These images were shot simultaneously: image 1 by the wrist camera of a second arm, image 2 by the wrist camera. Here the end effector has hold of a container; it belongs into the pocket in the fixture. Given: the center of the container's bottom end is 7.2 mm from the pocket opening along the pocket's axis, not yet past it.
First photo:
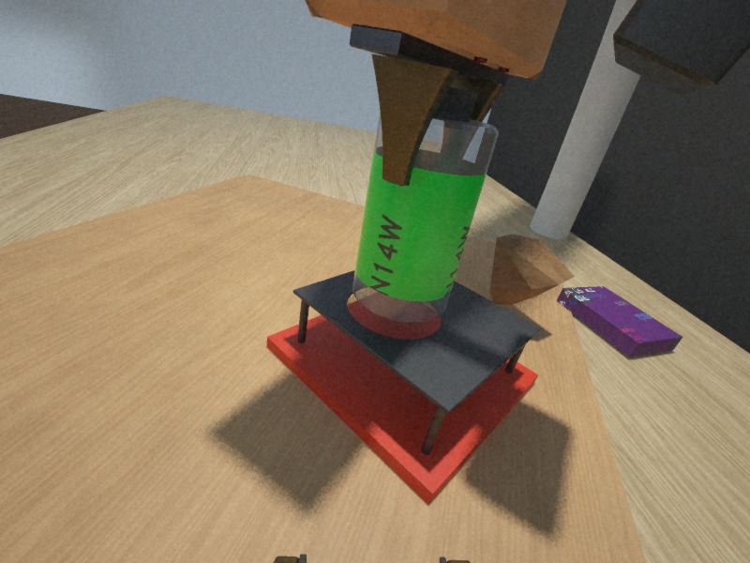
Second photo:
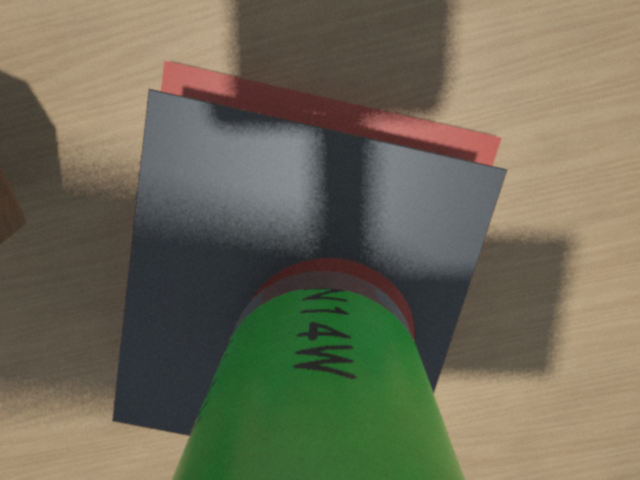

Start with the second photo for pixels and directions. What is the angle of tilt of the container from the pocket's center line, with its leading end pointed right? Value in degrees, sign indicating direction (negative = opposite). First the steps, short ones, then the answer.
Leading end at (322, 352)
30 mm back along its center line: (320, 417)
If it were straight, that would be at (321, 415)
The difference has a component of 0.5 px left
At about 4.14 px/mm, that's 0.5 / 4.14 = 0.1 mm
Its back end leans asin(0.1 / 30) = 0° that way
Answer: 0
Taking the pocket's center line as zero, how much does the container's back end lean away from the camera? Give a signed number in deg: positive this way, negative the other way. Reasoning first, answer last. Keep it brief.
If it were straight, the container would be seen about 29° from end-on
It's seen about 31° from end-on
Its back end leans 31 - 29 = 2° away from the camera, so its leading end points toward the camera
Answer: 2
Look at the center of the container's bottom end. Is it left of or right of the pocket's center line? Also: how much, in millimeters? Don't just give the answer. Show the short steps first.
Leading end at (322, 352), pocket at (328, 341)
Gap along the axis ≈ 7.2 mm
Pushed straight in, it lands at (322, 341)
Its miss has a component of 5.9 px left
Scale that way ≈ 3.12 px/mm
Offset = 5.9 / 3.12 = 1.9 mm
Answer: Left, 1.9 mm
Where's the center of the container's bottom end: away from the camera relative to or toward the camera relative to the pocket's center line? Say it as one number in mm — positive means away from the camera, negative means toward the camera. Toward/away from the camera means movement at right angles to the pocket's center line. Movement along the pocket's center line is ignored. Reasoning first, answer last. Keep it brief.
The second photo: leading end at (322, 352), pocket at (328, 341)
The first photo: leading end at (398, 296), pocket at (394, 308)
Let g be the gap along the axis, d the offset away from the second photo's camera, and s the offset to the right in the second photo
s ≈ -1.9 mm
In the second photo it looks 3.3 mm out along the axis: 0.47 g + 0.88 d + 0.01 s = 3.3
In the first photo it looks 7.0 mm out along the axis: 0.85 g + 0.19 d - 0.5 s = 7.0
Solving: g = 7.1 mm, d = 0.0 mm
Answer: 0.0
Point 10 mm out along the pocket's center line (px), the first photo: (398, 293)
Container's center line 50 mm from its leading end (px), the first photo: (417, 214)
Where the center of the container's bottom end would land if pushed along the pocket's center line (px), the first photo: (396, 307)
